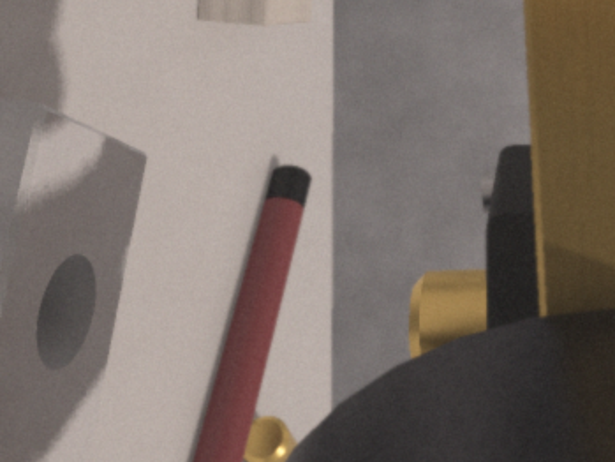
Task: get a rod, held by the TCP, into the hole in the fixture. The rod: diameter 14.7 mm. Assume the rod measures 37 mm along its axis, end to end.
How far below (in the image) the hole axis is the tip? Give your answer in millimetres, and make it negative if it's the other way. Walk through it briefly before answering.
Tip at (416, 325), hole at (68, 311)
Gap along the axis ≈ 46.0 mm
Pushed straight in, it lands at (74, 299)
Its miss has a component of 12.6 px up in the image
Scale that way ≈ 7.81 px/mm
Offset = 12.6 / 7.81 = 1.6 mm
Final answer: -1.6
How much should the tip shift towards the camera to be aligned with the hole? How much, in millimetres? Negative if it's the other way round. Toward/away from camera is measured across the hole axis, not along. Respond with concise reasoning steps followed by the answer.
Tip at (416, 325), hole at (68, 311)
Gap along the axis ≈ 46.0 mm
Pushed straight in, it lands at (74, 299)
Its miss has a component of 3.8 px farther from the camera
Scale that way ≈ 3.56 px/mm
Offset = 3.8 / 3.56 = 1.1 mm
Final answer: +1.1
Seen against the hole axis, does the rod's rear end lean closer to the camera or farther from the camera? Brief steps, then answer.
If it were straight, the rod would be seen about 84° from end-on
It's seen about 80° from end-on
Its rear end leans 84 - 80 = 4° closer to the camera, so its tip points farther from the camera
Final answer: closer
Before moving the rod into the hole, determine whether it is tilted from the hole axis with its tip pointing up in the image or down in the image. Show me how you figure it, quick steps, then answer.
Tip at (416, 325)
10 mm back along its center line: (489, 323)
If it were straight, that would be at (489, 331)
The difference has a component of 8.3 px up in the image
At about 7.55 px/mm, that's 8.3 / 7.55 = 1.1 mm
Its rear end leans asin(1.1 / 10) = 6° that way, so its tip points down in the image
Final answer: down
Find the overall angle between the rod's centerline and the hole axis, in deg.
8
